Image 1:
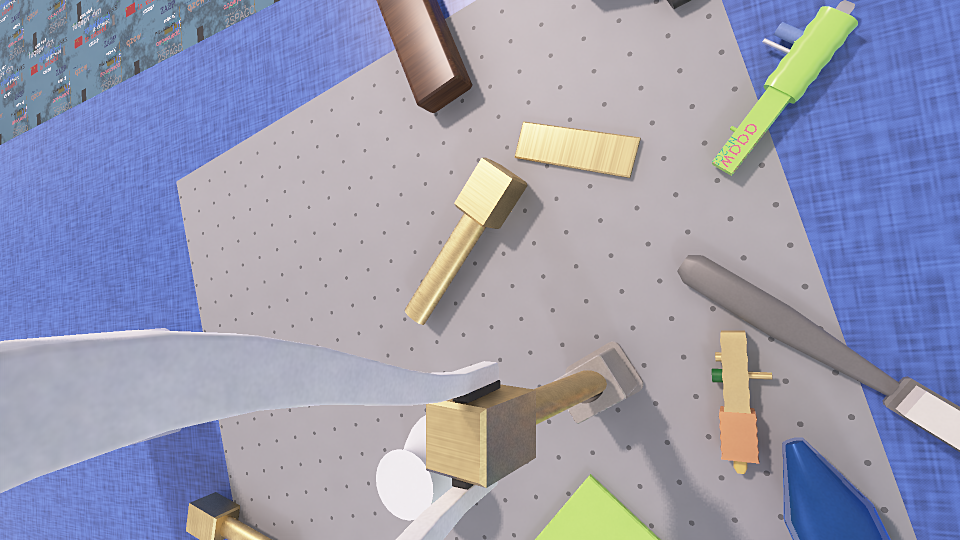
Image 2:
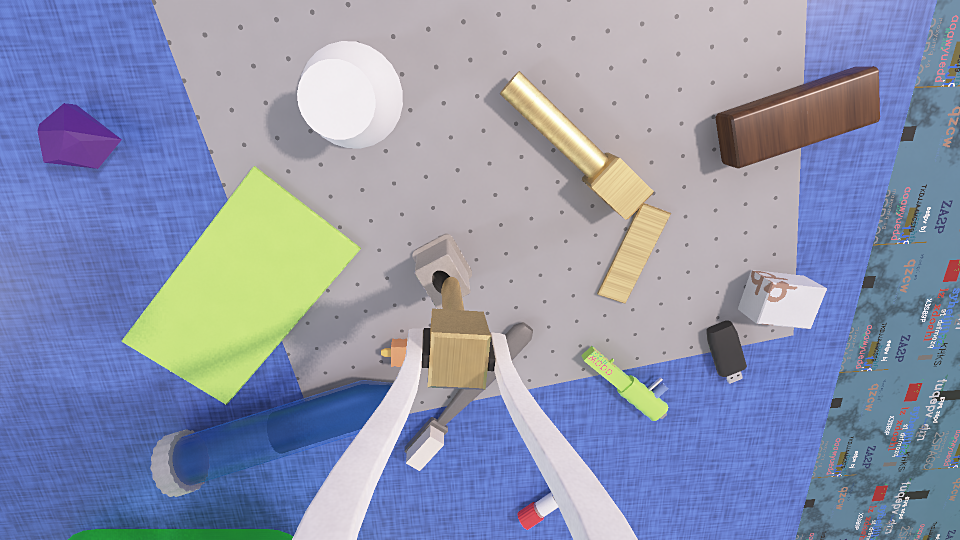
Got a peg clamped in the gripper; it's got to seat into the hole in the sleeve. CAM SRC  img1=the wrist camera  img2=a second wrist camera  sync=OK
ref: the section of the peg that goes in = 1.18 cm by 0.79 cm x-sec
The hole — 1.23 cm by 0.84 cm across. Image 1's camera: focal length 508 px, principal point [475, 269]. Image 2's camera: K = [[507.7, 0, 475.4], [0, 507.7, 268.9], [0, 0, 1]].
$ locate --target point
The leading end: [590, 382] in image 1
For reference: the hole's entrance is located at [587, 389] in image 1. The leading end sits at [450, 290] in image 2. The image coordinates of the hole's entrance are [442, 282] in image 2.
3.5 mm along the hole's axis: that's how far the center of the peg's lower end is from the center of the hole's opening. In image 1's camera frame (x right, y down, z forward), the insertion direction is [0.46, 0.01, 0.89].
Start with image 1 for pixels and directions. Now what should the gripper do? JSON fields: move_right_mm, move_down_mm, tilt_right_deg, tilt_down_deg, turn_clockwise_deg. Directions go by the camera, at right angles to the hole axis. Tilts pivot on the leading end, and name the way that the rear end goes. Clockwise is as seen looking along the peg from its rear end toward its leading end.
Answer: {"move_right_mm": -1.7, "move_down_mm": 3.5, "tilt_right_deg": 8, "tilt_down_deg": 0, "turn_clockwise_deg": -34}
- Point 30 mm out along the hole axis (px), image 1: [561, 409]
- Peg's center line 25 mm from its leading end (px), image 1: [557, 396]
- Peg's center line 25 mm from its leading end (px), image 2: [452, 307]
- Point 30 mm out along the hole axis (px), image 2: [443, 313]
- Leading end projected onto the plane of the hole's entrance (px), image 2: [450, 286]
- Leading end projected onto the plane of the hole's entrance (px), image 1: [592, 380]
